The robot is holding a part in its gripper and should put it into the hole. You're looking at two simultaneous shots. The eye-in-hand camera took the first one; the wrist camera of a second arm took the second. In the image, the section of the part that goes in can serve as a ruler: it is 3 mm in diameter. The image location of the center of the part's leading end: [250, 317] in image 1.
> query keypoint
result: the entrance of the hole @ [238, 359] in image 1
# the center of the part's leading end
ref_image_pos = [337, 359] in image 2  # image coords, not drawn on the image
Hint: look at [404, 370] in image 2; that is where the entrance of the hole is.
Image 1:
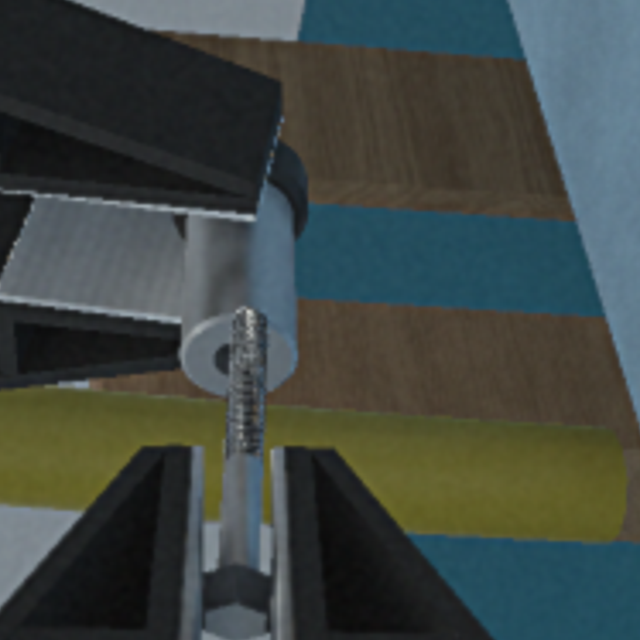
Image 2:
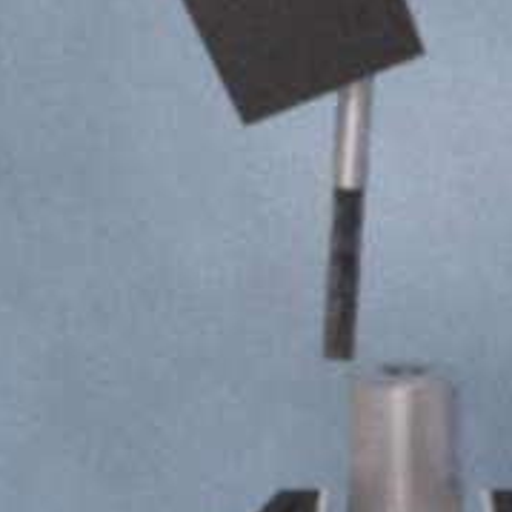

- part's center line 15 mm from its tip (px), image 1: [243, 472]
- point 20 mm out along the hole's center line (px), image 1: [236, 560]
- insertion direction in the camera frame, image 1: [0.01, -0.53, 0.85]
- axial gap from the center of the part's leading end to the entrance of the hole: 0.7 mm
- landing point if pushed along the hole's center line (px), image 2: [337, 368]
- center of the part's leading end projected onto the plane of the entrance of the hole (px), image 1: [250, 311]
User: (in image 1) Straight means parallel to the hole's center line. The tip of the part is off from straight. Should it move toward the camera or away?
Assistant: away
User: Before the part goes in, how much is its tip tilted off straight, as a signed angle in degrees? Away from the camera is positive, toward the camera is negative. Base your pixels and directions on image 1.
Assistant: -4°
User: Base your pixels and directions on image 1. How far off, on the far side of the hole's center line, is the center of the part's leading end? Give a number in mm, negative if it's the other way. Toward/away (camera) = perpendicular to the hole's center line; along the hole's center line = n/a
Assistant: -5.5
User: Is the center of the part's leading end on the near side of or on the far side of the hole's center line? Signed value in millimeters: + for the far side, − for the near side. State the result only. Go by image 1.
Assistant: -5.5
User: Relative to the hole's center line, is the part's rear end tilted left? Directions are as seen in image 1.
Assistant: yes
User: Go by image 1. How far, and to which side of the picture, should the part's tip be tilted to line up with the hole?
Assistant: 2° to the left
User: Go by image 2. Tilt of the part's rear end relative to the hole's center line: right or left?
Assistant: right
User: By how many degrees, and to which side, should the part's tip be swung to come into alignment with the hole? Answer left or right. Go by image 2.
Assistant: 4 degrees, right
